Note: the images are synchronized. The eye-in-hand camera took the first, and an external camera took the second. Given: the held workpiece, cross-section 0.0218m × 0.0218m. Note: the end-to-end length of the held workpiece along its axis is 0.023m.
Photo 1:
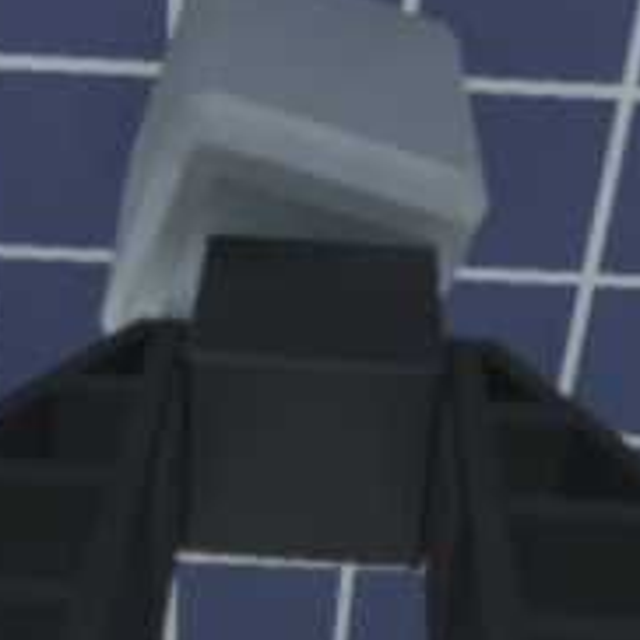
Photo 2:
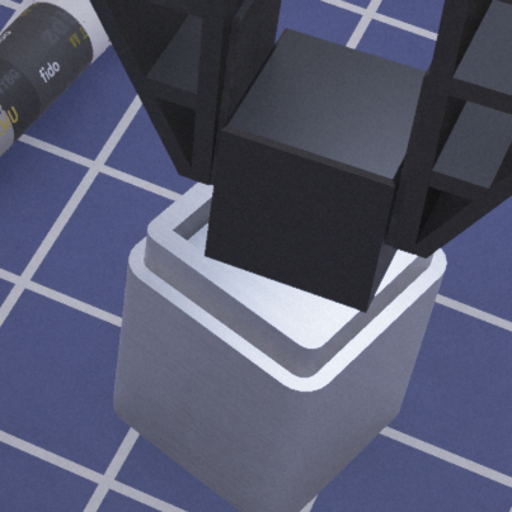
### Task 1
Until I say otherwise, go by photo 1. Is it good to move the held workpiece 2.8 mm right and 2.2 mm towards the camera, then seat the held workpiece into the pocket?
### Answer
Not yet. That move goes the wrong way. Tilt the held workpiece's rear end 2 deg right and 6 deg away from the camera, pivoting on its leading end. Twist it 17 deg clockwise, as seen from its rear end. Move the held workpiece 2.8 mm left and 2.2 mm towards the camera. Then guide it straight in.
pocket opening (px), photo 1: (287, 300)
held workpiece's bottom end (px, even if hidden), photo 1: (316, 335)
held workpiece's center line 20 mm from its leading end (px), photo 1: (308, 449)
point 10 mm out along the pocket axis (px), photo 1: (286, 360)
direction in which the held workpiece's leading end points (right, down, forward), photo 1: [0.06, -0.54, 0.84]
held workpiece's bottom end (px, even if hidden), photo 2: (312, 233)
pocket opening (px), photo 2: (294, 229)
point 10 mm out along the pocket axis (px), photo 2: (305, 180)
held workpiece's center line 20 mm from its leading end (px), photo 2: (334, 118)
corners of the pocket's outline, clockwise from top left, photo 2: (172, 230), (280, 138), (416, 228), (308, 327)
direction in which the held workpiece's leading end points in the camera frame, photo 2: [-0.01, 0.68, 0.73]
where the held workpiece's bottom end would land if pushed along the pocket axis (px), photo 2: (309, 247)
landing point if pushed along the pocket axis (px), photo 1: (315, 318)
